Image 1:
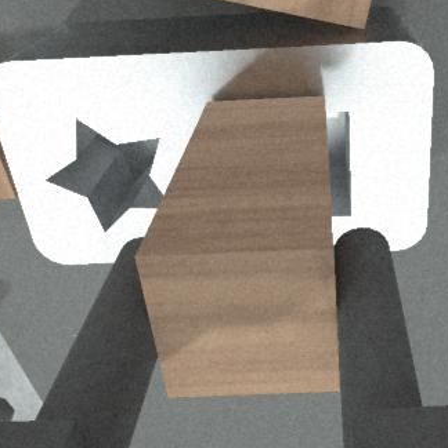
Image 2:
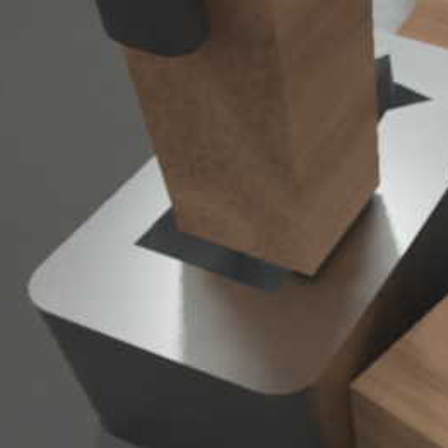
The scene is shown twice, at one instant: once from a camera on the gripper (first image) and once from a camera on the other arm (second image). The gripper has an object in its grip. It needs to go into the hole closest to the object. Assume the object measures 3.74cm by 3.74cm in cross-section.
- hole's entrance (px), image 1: (291, 168)
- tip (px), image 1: (270, 152)
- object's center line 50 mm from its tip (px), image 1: (258, 235)
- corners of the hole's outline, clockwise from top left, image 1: (226, 117), (349, 111), (351, 216), (239, 221)
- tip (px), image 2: (283, 206)
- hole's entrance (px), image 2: (245, 219)
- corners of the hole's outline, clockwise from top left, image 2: (221, 153), (350, 195), (273, 294), (133, 244)
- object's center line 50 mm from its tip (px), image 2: (250, 19)
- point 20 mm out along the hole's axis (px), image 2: (231, 154)
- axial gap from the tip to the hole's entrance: 1.9 mm
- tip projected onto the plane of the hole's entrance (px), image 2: (284, 212)
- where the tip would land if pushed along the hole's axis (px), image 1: (271, 149)
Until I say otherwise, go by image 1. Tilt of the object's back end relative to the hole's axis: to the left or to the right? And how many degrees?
0°
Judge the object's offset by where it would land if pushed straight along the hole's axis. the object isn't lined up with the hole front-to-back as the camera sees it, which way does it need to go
back, away from the camera
